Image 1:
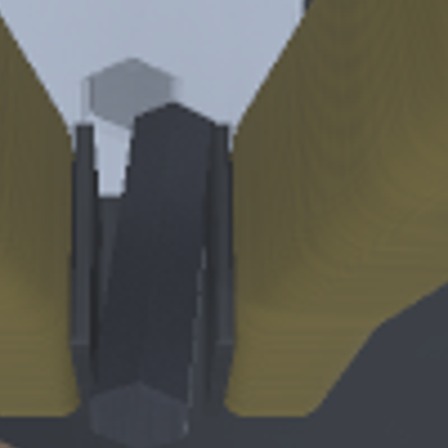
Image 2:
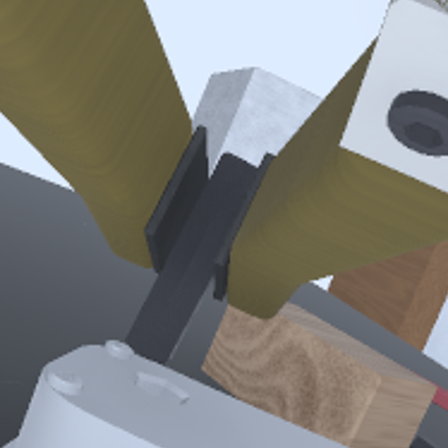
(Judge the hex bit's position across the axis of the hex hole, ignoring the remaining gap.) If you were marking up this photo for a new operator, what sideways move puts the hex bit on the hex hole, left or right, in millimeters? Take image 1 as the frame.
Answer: Left, 4.5 mm
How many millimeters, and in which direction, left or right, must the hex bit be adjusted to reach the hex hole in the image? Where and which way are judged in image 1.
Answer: 4.5 mm, left
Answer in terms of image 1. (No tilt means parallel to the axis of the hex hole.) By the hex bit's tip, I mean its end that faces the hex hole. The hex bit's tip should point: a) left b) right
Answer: a
